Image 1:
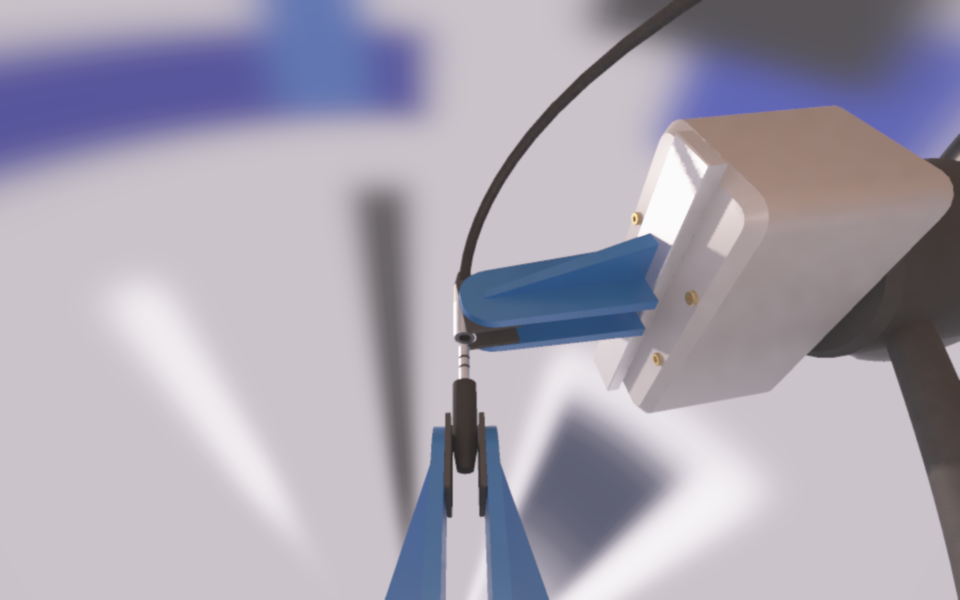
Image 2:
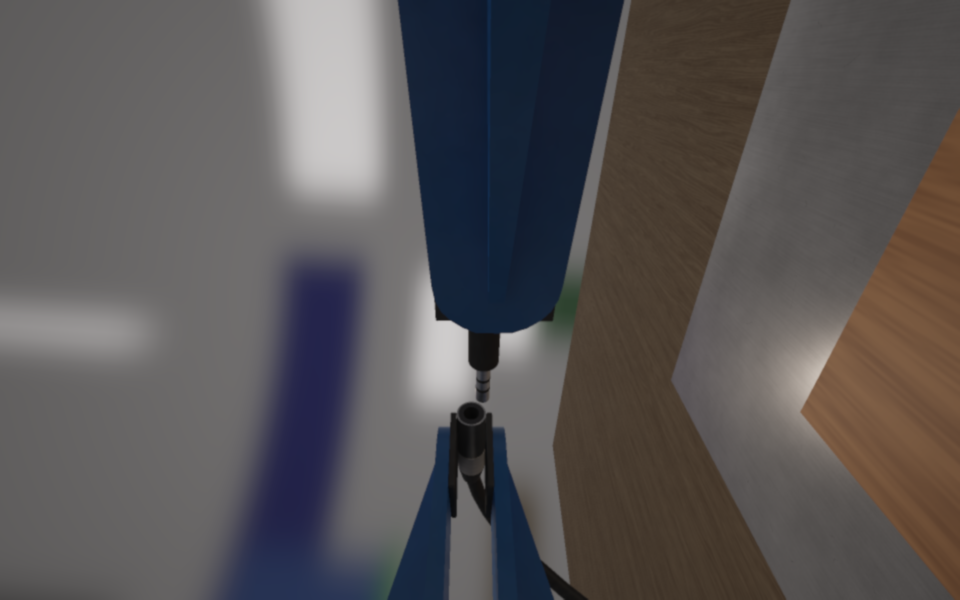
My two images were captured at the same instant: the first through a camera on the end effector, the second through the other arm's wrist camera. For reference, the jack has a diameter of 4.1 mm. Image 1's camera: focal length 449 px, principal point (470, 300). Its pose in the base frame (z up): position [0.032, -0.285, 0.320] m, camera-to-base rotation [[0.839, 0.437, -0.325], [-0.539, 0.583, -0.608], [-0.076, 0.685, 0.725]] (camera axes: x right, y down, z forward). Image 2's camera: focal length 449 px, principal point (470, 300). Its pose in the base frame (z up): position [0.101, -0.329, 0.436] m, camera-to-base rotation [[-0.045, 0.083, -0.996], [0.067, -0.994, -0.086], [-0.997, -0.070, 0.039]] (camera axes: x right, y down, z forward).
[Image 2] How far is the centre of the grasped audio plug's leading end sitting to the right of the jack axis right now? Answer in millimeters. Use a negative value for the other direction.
3

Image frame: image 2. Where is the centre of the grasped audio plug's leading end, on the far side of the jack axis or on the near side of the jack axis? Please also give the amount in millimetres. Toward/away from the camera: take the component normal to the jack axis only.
0 mm
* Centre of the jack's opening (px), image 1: (464, 337)
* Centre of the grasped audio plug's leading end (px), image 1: (464, 346)
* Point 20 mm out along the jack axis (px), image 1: (465, 389)
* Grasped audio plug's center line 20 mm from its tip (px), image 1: (464, 402)
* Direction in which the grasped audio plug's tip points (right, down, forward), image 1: [-0.02, -0.75, 0.66]
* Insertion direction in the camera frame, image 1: [-0.02, -0.75, 0.66]
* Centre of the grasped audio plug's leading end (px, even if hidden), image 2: (482, 398)
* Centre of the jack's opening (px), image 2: (471, 413)
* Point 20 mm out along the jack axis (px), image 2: (471, 359)
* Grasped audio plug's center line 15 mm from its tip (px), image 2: (483, 357)
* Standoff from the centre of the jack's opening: 6 mm
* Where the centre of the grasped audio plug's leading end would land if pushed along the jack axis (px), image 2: (482, 412)
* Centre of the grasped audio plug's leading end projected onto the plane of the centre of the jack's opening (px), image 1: (464, 332)

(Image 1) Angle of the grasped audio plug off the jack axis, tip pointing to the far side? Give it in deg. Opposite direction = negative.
0
